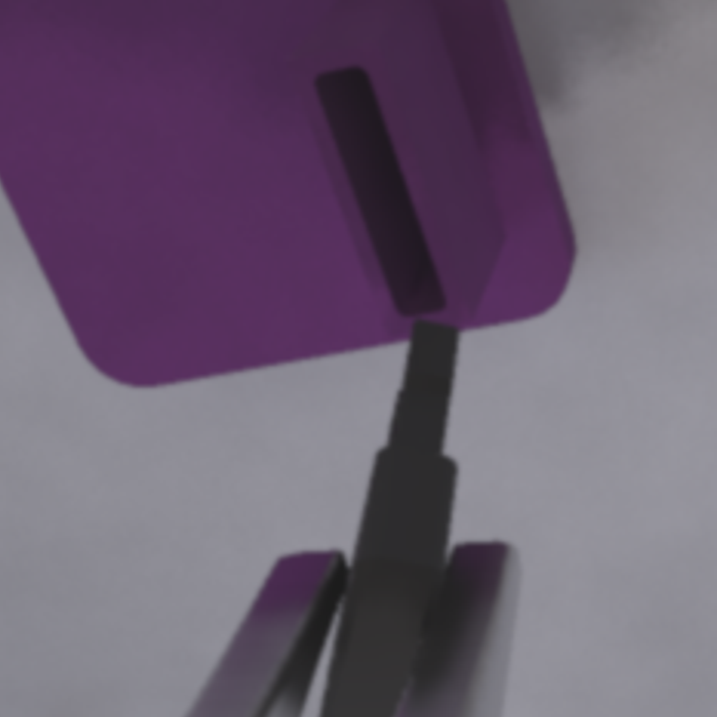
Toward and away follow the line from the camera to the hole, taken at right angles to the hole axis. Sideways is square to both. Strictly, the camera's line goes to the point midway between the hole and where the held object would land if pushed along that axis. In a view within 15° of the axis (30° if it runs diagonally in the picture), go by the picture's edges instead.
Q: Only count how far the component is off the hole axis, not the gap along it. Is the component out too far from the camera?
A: Yes

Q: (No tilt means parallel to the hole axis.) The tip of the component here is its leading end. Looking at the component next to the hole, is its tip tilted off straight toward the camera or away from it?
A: Its tip is tilted off toward the camera.

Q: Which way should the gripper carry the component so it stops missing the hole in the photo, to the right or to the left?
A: It should carry it to the left.

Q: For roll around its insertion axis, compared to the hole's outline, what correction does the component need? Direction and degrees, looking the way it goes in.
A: Counterclockwise 30°

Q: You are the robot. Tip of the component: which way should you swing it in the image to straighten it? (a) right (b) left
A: a

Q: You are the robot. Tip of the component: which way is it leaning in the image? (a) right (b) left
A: b

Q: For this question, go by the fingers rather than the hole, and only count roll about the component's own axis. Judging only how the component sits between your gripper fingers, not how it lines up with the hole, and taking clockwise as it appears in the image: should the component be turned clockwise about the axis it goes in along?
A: No

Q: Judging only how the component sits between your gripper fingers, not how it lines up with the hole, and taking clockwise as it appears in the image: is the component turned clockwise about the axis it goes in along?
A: Yes
